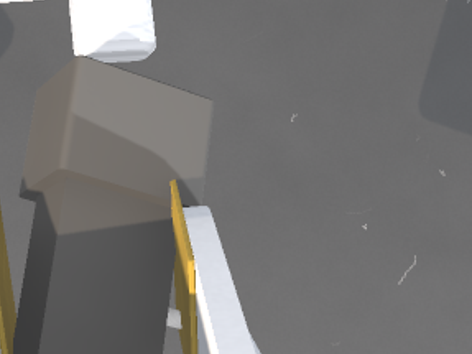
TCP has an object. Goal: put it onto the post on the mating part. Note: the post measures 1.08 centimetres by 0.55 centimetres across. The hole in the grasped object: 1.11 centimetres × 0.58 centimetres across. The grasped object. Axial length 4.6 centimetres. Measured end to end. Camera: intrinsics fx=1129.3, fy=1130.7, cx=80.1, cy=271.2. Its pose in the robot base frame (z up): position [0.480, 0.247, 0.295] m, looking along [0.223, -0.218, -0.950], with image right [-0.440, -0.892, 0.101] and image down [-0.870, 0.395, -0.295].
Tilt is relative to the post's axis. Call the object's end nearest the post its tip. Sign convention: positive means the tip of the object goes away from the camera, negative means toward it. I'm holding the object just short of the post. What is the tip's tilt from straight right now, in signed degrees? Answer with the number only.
3

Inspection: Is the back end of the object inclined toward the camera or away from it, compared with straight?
The back end is inclined 3° toward the camera.

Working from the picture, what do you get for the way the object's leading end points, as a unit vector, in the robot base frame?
[0.82, -0.56, 0.05]

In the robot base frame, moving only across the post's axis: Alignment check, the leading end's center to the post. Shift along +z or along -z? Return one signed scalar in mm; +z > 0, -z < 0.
-4

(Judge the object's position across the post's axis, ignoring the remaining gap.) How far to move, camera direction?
4 mm away from the camera.

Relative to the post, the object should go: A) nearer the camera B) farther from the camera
B

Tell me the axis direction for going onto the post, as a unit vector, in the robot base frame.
[0.93, -0.35, 0.05]

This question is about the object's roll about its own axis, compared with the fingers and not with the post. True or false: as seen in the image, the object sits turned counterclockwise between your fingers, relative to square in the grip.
False

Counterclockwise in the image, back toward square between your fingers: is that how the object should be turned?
Yes

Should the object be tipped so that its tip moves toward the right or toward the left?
Its tip should move toward the left.

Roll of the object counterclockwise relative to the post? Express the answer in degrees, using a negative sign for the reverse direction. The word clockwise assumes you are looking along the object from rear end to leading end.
-21

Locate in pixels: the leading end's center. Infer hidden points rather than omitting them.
(124, 95)

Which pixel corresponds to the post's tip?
(115, 56)

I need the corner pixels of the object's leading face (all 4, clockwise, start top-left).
(34, 90), (78, 52), (217, 99), (164, 132)

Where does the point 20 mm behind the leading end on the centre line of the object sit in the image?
(102, 246)

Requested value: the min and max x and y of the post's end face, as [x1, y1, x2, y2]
[82, 50, 148, 63]

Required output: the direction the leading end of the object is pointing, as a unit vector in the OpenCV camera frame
[0.15, -0.95, 0.26]

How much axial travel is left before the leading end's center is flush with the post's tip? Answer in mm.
7 mm

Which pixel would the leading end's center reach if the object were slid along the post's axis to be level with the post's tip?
(118, 43)

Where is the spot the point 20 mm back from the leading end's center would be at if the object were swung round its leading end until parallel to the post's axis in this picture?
(141, 249)
